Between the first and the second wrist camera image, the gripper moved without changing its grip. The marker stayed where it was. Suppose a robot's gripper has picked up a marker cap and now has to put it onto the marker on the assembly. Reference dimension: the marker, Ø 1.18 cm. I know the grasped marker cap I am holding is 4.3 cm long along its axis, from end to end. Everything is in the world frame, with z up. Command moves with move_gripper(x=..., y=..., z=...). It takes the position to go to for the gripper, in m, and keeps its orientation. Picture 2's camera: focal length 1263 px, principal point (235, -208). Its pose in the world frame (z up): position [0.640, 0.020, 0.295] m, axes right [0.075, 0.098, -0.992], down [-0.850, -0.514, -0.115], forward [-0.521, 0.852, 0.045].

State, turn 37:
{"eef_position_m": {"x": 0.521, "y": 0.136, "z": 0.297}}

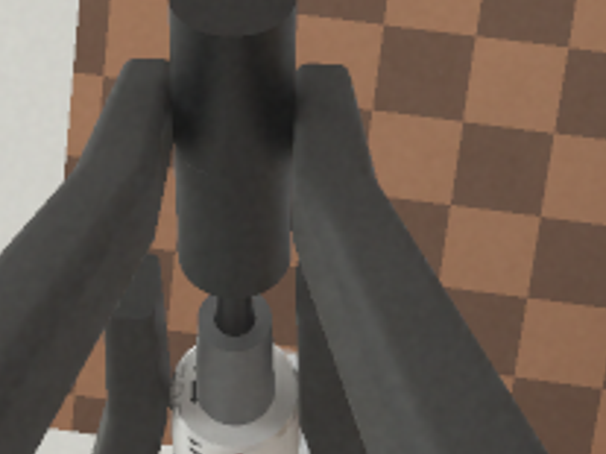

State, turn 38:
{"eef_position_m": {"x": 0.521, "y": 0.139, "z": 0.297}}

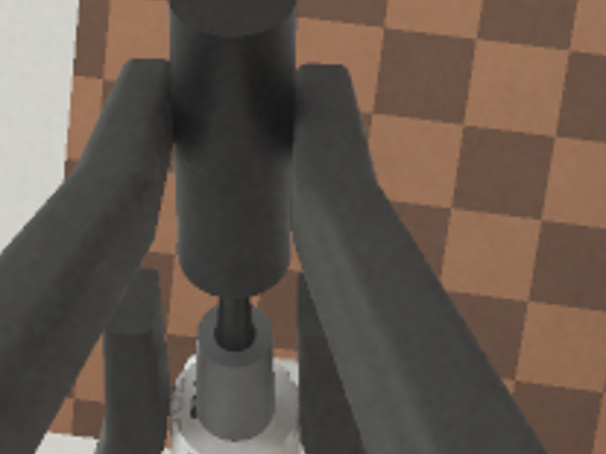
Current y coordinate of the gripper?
0.139

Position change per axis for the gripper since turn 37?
{"x": 0.000, "y": 0.003, "z": 0.000}
